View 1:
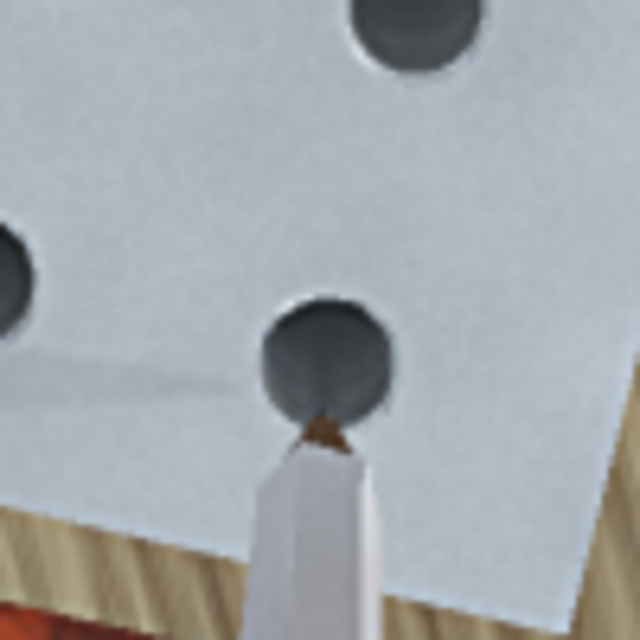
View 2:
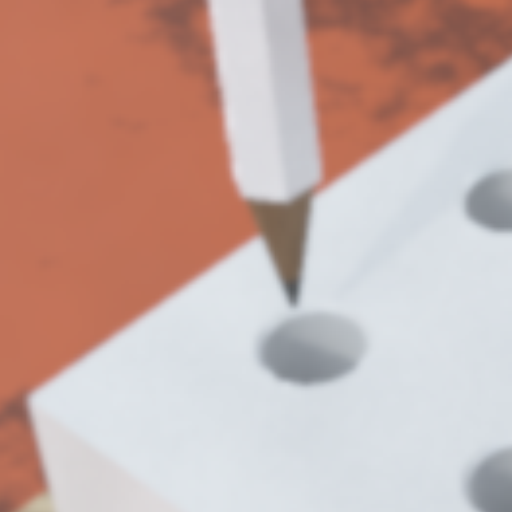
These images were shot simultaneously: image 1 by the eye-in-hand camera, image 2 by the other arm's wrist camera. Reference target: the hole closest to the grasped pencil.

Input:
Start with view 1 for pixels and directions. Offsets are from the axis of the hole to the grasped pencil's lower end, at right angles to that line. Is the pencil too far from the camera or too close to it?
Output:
Too far from the camera, by 2 mm.

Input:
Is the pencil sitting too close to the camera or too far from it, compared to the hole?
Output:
Too far

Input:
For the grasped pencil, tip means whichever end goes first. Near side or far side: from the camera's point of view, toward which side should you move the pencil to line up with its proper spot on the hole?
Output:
Near side

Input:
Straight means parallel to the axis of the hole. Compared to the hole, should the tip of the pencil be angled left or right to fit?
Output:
Left.

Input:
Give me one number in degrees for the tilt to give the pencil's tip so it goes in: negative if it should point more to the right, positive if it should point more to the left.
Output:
+2°

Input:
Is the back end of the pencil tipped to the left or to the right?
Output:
left
